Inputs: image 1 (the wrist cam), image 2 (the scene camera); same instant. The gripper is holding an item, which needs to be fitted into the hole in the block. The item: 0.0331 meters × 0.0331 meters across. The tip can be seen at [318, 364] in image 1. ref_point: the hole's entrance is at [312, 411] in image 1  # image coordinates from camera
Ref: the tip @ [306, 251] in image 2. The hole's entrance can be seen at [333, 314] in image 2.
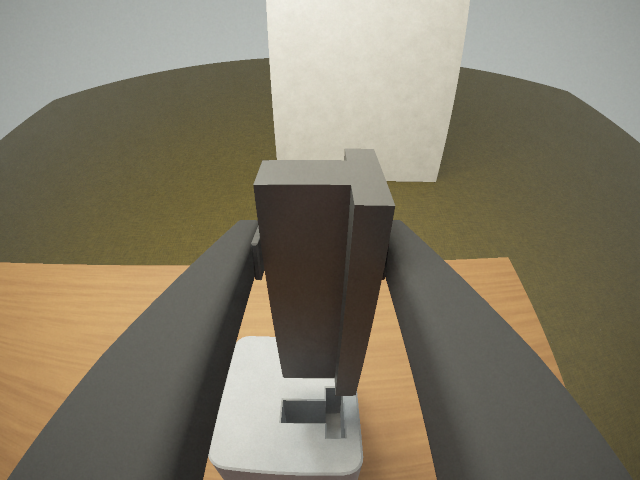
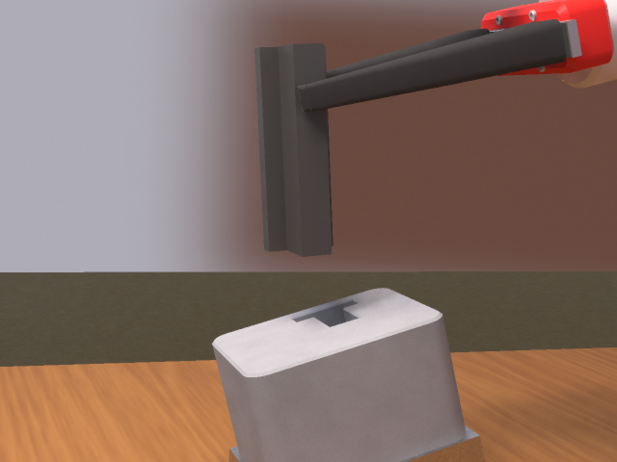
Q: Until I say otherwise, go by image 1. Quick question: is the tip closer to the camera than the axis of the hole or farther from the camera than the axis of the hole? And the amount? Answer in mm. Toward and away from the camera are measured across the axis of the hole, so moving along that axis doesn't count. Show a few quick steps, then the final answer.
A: Image 1: tip at [318, 364], hole at [312, 411]
Image 2: tip at [306, 251], hole at [333, 314]
Let g be the gap along the axis, d the offset away from image 1's camera, and s the offset to the right in image 1
s ≈ 3.4 mm
In image 1 it looks 22.4 mm out along the axis: 0.52 g + 0.85 d - 0.02 s = 22.4
In image 2 it looks 33.1 mm out along the axis: 0.96 g - 0.08 d + 0.26 s = 33.1
Solving: g = 34.0 mm, d = 5.6 mm
Answer: farther, 5.6 mm
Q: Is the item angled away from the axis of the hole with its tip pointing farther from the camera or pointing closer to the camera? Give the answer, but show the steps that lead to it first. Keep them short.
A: If it were straight, the item would be seen about 40° from end-on
It's seen about 29° from end-on
Its rear end leans 40 - 29 = 11° closer to the camera, so its tip points farther from the camera
Answer: farther
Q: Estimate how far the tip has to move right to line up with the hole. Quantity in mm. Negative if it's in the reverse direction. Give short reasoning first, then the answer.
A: Tip at [318, 364], hole at [312, 411]
Gap along the axis ≈ 34.0 mm
Pushed straight in, it lands at [318, 402]
Its miss has a component of 6.3 px right
Scale that way ≈ 1.84 px/mm
Offset = 6.3 / 1.84 = 3.4 mm
Answer: -3.4
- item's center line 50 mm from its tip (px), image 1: [319, 296]
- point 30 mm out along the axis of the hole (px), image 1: [311, 378]
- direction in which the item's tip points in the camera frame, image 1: [-0.01, 0.78, 0.62]
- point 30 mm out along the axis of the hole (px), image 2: [320, 256]
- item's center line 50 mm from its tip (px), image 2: [301, 148]
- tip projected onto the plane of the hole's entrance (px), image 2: [320, 316]
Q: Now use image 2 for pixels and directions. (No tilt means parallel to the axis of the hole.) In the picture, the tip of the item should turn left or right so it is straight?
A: right
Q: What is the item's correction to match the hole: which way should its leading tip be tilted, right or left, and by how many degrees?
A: Right, 10 degrees
